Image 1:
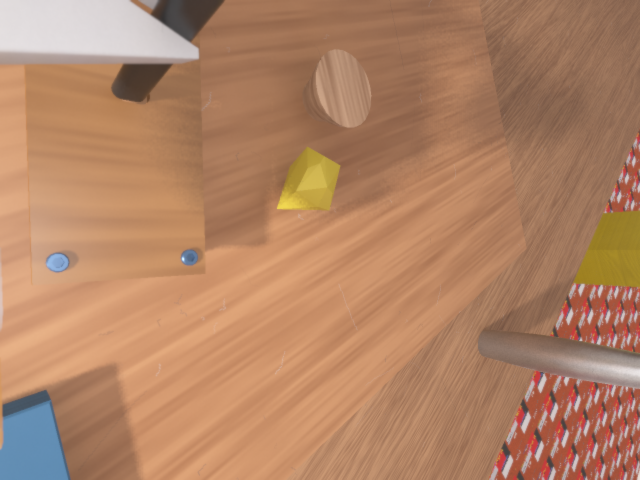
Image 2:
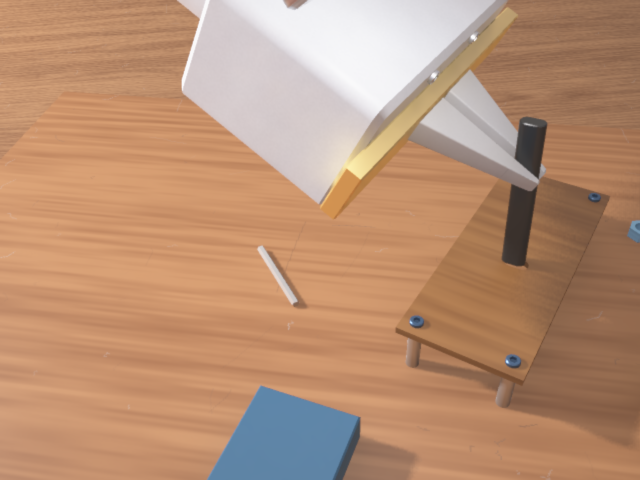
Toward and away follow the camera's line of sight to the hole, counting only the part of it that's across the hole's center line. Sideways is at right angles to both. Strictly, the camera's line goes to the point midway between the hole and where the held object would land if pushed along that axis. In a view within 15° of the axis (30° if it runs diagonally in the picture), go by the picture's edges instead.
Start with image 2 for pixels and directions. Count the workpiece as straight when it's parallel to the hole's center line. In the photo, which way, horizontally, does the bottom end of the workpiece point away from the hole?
Right
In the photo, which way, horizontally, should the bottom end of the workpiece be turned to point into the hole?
Left
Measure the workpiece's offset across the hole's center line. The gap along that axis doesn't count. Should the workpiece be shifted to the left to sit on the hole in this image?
No
